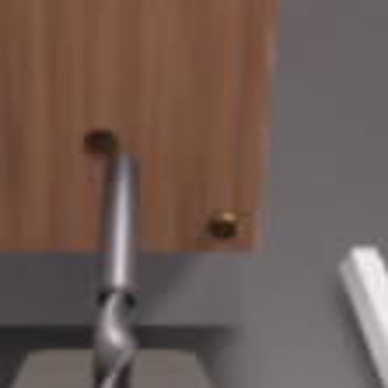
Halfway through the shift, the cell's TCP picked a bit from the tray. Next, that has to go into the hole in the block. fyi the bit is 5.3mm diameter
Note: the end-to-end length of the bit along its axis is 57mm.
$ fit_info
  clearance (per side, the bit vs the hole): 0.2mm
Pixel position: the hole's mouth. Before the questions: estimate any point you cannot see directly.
(100, 146)

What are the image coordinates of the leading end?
(122, 167)

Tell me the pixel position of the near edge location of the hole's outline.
(100, 128)

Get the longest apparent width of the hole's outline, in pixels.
39 px

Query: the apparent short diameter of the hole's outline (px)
34 px

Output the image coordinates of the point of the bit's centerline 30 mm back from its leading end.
(115, 325)

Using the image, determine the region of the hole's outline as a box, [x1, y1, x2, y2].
[81, 129, 119, 162]

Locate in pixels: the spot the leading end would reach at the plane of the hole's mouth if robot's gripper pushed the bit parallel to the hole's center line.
(122, 147)

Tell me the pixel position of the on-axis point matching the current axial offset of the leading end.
(100, 165)

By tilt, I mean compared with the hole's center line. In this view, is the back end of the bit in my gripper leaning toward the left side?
Yes

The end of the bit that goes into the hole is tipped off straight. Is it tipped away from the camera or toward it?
toward

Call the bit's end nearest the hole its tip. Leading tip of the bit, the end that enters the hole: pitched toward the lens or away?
Toward the lens

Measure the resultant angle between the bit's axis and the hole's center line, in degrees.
13°
